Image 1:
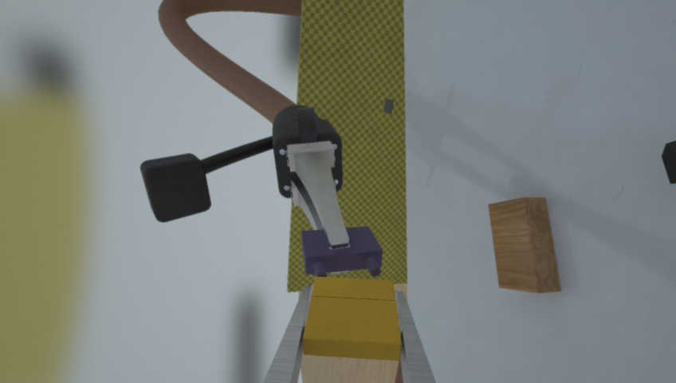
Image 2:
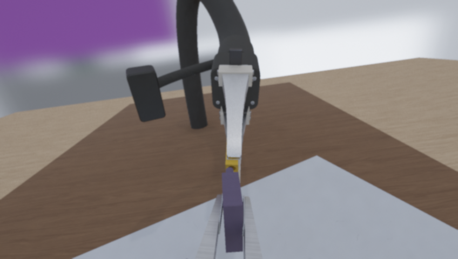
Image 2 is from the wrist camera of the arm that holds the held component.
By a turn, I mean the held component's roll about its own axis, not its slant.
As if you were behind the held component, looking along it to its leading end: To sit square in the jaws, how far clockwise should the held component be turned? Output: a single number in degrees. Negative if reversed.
+4.0
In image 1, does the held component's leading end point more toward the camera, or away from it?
toward
